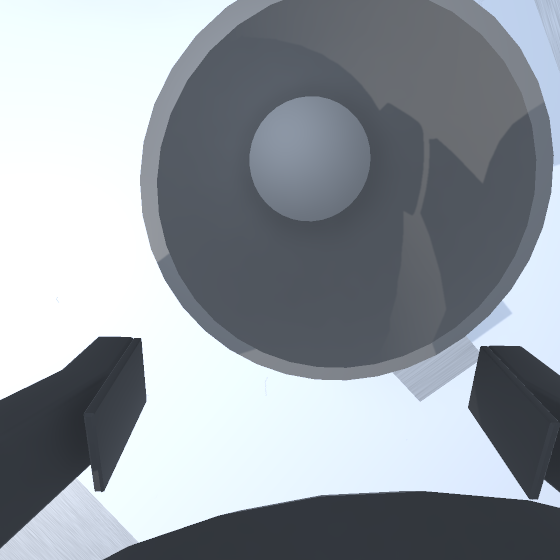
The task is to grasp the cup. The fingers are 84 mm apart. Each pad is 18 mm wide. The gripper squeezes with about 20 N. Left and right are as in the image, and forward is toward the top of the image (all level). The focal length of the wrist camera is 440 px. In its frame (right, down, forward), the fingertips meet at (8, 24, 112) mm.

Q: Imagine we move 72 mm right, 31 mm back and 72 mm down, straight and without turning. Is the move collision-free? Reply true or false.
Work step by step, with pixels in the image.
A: Path of the gripper's tip: (309, 373) to (462, 346)
Height above the table: 106 mm to 34 mm
Nothing is in the way.
Answer: true
